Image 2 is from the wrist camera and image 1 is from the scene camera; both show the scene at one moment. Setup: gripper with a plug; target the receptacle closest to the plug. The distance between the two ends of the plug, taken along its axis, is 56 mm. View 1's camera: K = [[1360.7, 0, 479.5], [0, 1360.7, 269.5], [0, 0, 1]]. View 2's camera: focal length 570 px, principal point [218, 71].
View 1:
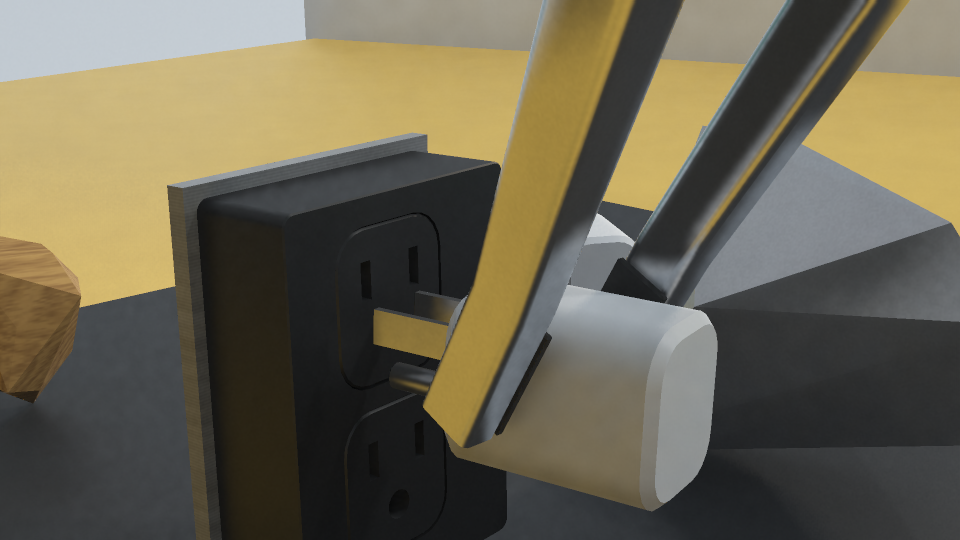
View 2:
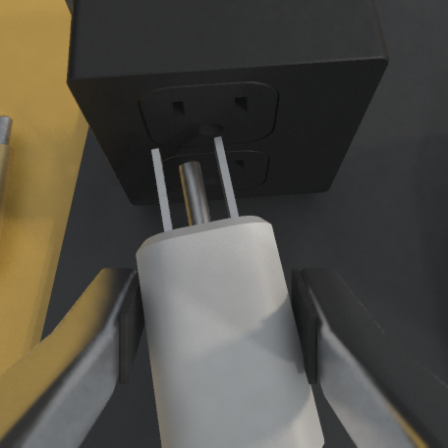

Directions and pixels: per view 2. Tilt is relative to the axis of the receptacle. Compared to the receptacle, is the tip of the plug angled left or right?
Left.
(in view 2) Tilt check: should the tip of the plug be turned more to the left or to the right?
right
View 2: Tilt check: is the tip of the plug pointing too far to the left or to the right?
left
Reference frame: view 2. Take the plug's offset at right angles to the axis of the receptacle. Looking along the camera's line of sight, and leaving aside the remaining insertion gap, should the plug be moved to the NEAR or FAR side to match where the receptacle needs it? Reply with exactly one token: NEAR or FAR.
NEAR
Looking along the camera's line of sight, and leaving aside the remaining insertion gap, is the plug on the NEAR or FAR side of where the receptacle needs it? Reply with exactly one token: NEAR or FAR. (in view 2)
FAR
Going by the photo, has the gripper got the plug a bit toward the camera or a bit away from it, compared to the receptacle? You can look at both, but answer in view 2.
A bit away from the camera, 6 mm.
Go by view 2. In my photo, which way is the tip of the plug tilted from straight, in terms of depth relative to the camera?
Toward the camera
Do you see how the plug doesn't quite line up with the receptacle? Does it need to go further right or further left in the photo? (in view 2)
It needs to go further right.
